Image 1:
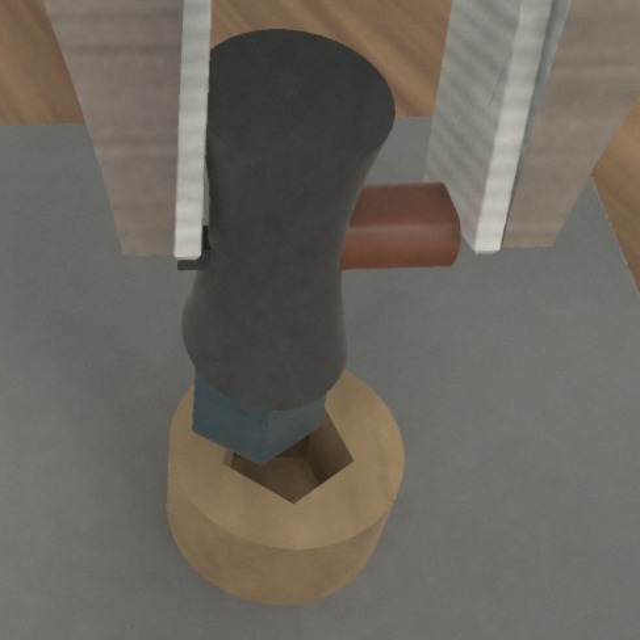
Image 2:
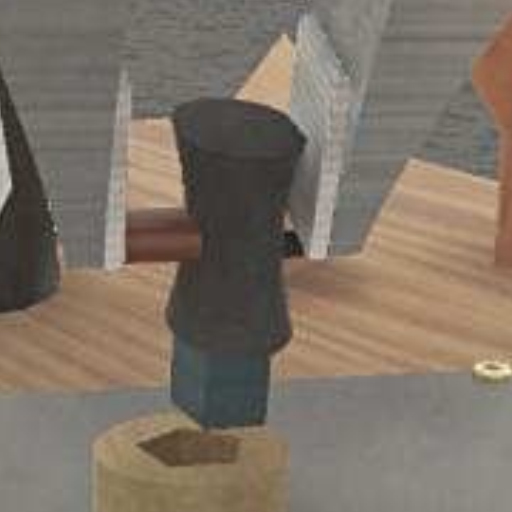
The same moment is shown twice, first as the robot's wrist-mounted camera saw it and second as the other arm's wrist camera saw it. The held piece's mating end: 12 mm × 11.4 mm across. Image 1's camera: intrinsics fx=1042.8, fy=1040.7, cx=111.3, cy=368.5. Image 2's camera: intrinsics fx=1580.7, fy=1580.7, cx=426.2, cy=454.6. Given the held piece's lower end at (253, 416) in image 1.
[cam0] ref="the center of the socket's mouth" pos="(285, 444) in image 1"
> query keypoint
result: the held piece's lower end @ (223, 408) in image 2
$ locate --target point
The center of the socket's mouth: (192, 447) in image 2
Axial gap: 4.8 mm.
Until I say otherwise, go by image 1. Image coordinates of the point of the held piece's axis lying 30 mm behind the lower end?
(285, 144)
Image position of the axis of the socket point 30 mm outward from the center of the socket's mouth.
(332, 228)
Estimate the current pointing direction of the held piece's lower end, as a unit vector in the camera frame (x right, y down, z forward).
[0.02, 0.71, 0.71]
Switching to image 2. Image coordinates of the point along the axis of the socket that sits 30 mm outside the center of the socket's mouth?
(195, 196)
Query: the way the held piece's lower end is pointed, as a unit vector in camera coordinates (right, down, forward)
[-0.11, 0.86, 0.49]
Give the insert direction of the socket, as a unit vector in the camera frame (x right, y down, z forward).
[-0.07, 0.93, 0.37]
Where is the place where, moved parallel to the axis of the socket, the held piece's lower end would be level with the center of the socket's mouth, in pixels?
(223, 445)
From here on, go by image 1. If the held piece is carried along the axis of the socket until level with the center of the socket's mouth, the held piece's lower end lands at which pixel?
(248, 443)
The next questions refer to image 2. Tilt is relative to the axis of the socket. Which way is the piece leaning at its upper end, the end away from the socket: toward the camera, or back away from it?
Toward the camera
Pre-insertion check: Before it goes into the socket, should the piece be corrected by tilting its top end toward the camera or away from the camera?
Its top end should be tilted 8° away from the camera.
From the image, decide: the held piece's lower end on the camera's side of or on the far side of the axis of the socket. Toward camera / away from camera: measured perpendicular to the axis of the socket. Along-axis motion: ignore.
Far side
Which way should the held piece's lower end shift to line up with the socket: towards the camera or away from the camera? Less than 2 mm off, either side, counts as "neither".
neither
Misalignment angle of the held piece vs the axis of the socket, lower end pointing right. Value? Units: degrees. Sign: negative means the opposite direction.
-2
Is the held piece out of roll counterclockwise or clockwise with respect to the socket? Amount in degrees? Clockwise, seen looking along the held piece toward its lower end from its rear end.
Counterclockwise, 1°
